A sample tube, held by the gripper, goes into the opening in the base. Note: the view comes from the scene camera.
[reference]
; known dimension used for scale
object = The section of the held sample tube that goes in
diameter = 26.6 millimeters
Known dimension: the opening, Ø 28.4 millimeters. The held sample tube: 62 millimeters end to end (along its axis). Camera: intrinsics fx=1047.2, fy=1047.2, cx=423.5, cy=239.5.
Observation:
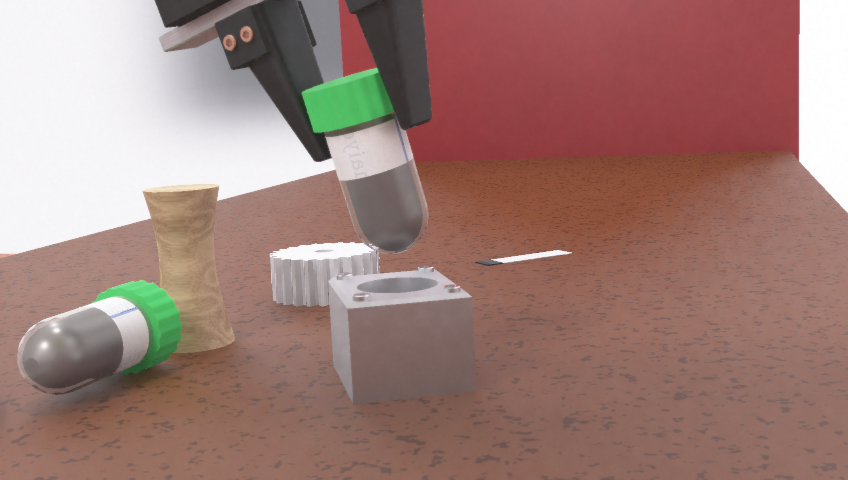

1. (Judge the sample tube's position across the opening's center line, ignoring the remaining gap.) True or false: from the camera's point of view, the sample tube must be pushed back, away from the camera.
False
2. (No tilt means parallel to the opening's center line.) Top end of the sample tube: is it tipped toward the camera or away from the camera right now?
toward
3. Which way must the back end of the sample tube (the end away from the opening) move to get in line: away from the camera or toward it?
Away from the camera
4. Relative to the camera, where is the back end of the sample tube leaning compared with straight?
Toward the camera
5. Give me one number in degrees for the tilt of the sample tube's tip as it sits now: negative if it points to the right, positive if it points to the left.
-13°
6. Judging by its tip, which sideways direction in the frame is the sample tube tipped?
Right
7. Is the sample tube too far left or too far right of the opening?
right
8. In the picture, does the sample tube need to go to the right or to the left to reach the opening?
It needs to go to the left.
